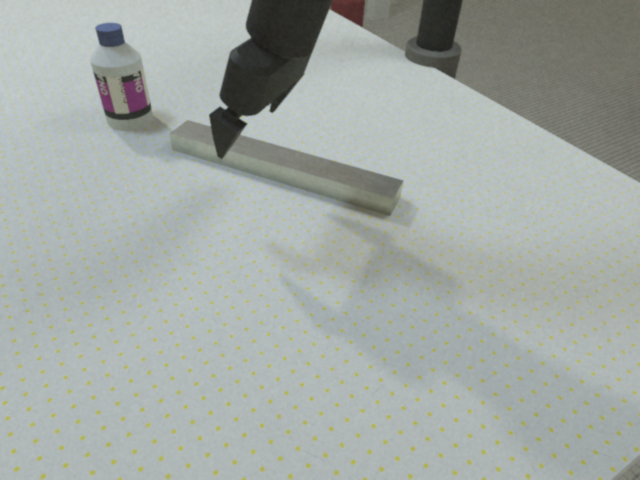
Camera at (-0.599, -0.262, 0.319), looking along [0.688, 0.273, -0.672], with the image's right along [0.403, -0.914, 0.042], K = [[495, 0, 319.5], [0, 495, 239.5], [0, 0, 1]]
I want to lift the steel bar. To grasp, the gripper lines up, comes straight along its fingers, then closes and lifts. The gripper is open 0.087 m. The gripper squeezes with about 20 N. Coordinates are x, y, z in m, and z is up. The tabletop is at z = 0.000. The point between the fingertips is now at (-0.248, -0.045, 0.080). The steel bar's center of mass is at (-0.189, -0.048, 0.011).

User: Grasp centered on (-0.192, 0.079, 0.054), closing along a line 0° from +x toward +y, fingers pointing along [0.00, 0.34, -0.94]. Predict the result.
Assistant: The fingers miss it, and close on air.
